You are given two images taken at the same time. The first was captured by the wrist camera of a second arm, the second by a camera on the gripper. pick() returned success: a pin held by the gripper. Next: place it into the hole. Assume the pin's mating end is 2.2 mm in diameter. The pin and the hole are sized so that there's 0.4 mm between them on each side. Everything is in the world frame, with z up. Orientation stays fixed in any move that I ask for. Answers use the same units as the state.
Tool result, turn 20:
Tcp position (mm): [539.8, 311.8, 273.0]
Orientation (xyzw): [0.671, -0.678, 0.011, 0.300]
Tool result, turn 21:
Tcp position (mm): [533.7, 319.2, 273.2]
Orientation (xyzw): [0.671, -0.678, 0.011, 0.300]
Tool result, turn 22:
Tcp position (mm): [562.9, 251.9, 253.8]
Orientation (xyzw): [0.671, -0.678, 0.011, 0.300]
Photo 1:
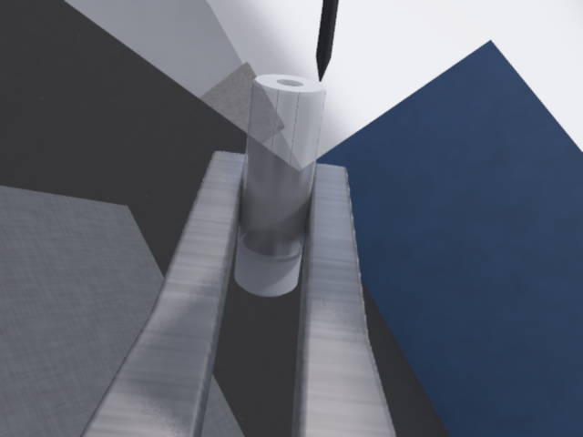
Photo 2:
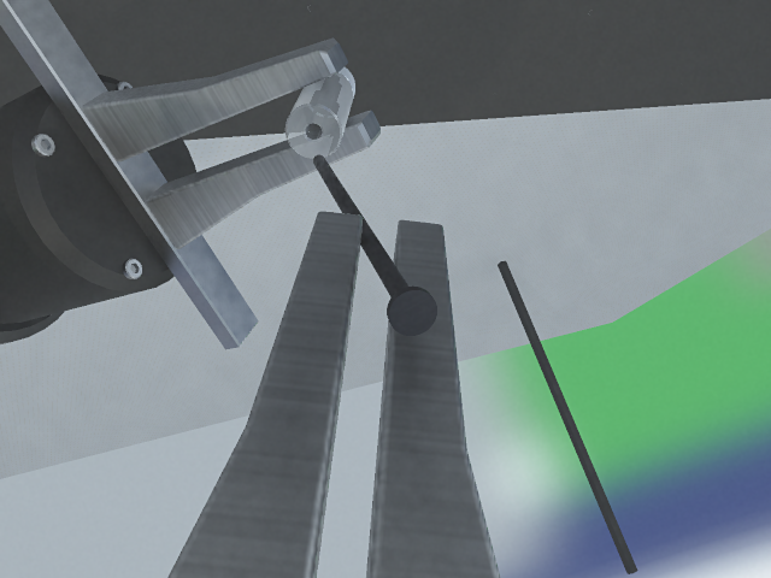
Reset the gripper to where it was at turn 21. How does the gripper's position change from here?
[-29.2, 67.3, 19.4]
